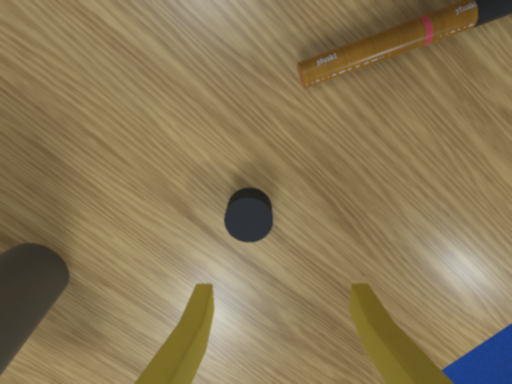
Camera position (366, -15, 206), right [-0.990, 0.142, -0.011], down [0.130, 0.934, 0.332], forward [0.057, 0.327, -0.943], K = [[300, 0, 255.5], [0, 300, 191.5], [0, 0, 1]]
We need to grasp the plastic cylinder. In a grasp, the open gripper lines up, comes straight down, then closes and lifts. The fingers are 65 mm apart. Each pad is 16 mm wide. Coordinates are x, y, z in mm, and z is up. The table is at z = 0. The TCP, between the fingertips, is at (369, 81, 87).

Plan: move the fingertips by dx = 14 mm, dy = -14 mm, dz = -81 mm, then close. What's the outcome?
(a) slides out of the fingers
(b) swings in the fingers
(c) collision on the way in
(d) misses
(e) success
e

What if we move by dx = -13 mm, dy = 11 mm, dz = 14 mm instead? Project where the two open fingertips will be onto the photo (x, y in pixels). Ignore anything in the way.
(243, 335) and (390, 335)

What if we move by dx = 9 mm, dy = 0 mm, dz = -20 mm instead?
(202, 275) and (322, 275)

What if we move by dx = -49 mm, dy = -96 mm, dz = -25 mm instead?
(289, 70) and (436, 68)

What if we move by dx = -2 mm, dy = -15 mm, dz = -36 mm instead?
(220, 234) and (333, 234)

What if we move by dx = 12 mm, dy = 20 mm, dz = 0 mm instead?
(198, 332) and (328, 333)

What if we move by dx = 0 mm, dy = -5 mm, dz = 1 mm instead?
(211, 290) and (350, 290)

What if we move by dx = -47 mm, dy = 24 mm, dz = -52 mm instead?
(301, 267) and (400, 267)

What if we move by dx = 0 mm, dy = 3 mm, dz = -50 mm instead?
(226, 250) and (328, 249)
